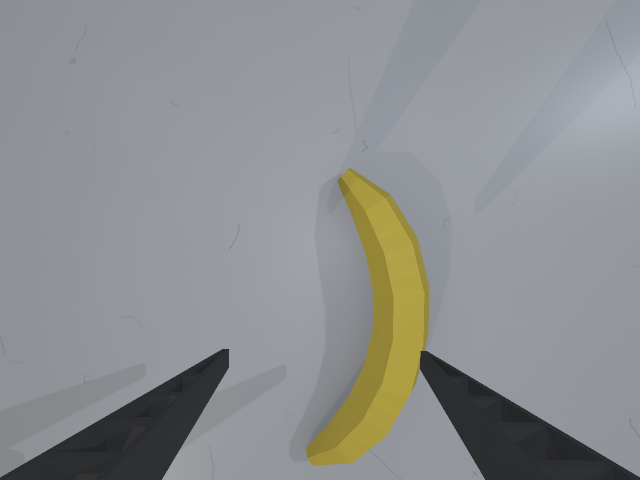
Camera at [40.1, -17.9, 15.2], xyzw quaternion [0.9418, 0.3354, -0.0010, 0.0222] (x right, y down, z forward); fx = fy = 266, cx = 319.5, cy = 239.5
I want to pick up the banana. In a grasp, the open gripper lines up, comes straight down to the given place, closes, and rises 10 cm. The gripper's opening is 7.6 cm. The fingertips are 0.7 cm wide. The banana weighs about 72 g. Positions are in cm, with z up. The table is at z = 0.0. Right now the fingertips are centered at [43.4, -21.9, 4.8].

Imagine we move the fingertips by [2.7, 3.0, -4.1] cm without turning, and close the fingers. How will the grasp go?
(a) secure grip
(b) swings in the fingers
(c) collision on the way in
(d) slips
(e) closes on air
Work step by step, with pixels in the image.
Open fingertips: [328, 311] and [467, 312]
Their height above the table: 0.7 cm
Way in: clear.
The fingers overlap it by 1.9 cm from their tips.
Width at the pads: 2.8 cm
Once gripped, the pads press on it head-on.
Weight: about 72 g
Center of mass: [382, 329], 1.2 cm horizontally from the middle of where it's gripped
The pads can hold that.
Answer: a
